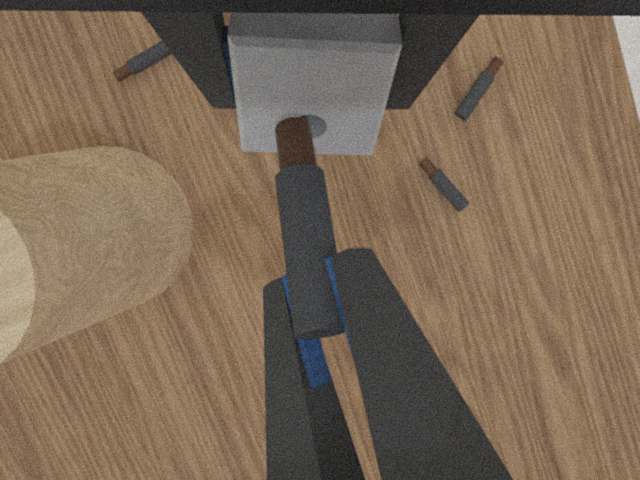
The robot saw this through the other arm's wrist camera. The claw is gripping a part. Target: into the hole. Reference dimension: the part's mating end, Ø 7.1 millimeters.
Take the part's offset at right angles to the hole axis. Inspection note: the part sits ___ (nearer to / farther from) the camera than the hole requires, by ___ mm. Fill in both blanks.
Nearer to, 6.0 mm
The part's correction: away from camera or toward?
Away from the camera.
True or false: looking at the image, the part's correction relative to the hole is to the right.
True
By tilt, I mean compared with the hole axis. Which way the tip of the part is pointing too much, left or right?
It points too much to the left.
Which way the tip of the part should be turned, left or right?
It should be turned to the right.
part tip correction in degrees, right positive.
8
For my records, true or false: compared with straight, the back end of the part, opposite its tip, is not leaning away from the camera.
False
